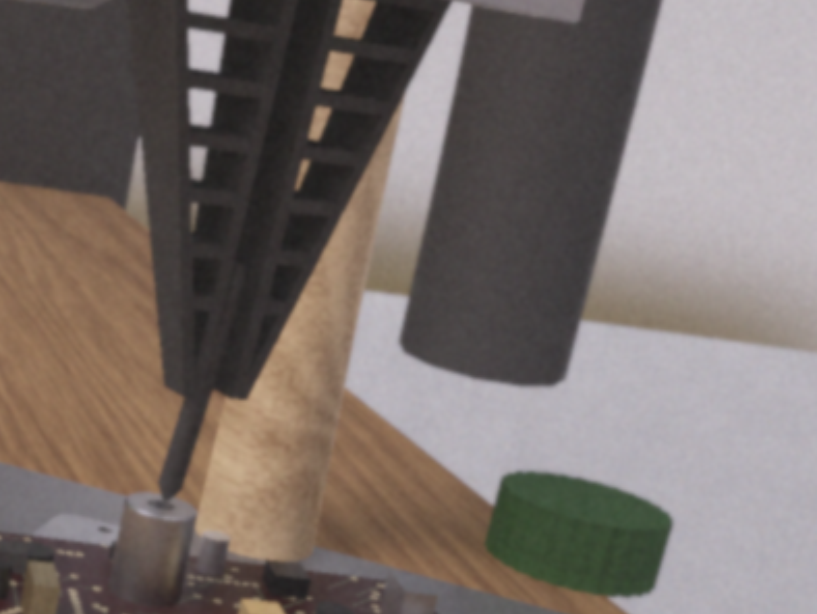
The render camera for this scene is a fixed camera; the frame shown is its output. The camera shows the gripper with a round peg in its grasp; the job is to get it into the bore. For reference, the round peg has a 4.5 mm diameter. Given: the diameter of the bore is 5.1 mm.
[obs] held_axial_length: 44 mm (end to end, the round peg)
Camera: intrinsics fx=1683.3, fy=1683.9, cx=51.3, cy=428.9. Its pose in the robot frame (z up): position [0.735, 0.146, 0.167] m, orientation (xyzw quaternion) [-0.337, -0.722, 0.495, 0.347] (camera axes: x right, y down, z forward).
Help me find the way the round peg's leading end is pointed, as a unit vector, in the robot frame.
[0.09, -0.07, -0.99]
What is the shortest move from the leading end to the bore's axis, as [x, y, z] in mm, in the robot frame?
[0.1, -0.5, 0.0]
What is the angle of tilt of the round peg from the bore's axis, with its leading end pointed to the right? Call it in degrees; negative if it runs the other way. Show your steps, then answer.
Leading end at (165, 499)
30 mm back along its center line: (215, 338)
If it were straight, that would be at (198, 335)
The difference has a component of 17.8 px to the right
At about 5.85 px/mm, that's 17.8 / 5.85 = 3.0 mm
Its top leans asin(3.0 / 30) = 6° that way, so its leading end points to the left
=> -6
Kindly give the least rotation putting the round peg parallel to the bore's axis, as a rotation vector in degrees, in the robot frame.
[4, 5, 0]
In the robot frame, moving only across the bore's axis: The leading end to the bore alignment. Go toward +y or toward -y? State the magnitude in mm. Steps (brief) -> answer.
Move to the right ≈ -0.5 mm, along [-0.43, 0.90, 0.00]
Move further from the camera ≈ 0.1 mm, along [-0.90, -0.43, 0.00]
y: -0.5 × 0.9 + 0.1 × -0.43 = -0.5 mm
=> 0.5 mm -y
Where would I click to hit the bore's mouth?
(161, 504)
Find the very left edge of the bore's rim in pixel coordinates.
(147, 502)
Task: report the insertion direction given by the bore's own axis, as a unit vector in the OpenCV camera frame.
[-0.17, 0.95, 0.27]
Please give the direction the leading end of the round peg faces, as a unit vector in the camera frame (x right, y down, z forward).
[-0.27, 0.94, 0.22]
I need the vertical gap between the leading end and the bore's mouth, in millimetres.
1.1
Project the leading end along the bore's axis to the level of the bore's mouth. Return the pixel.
(164, 505)
